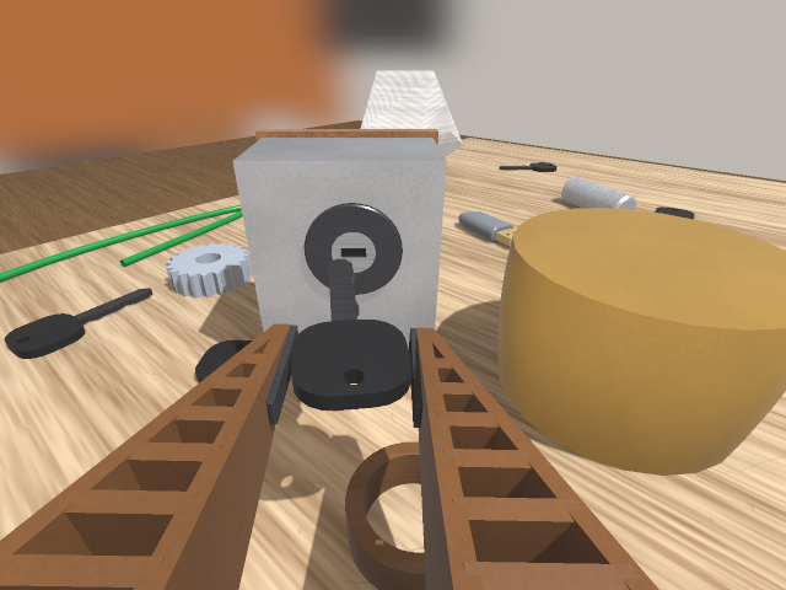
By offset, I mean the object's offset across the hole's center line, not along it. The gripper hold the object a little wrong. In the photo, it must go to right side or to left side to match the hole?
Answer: Right side
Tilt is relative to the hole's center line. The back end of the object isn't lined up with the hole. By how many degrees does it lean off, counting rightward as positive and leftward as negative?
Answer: +7°
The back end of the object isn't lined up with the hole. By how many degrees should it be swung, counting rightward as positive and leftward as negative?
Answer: -7°
